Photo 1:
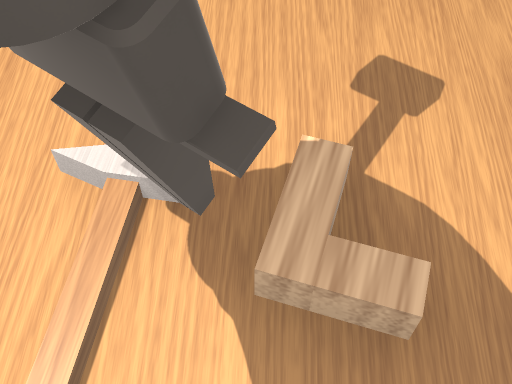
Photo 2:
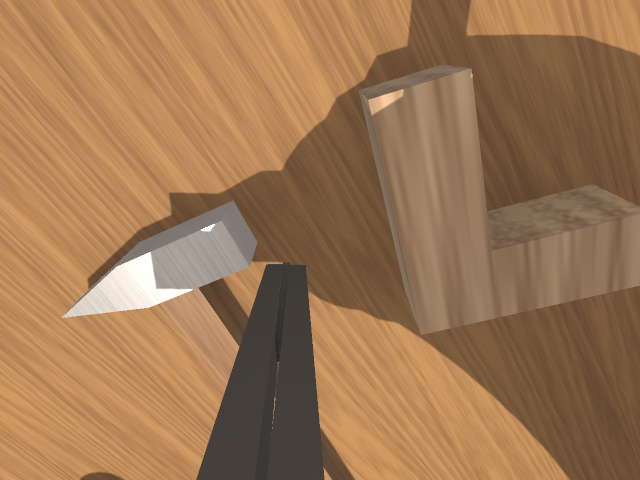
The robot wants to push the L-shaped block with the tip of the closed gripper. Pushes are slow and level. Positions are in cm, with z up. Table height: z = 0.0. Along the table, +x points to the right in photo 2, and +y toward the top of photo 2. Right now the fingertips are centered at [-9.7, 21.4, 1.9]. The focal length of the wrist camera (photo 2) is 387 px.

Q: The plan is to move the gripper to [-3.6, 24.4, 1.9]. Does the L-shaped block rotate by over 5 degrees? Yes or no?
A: Yes
